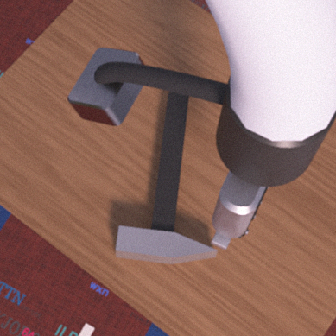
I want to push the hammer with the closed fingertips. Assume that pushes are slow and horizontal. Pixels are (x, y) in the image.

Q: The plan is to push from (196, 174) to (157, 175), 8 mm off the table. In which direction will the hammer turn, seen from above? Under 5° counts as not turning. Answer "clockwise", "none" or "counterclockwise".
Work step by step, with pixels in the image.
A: In the image, it goes mostly left.
The center of mass is at (158, 238).
The push's line passes above the center of mass.
Pushing left, above the center of mass, turns it counterclockwise.
Answer: counterclockwise
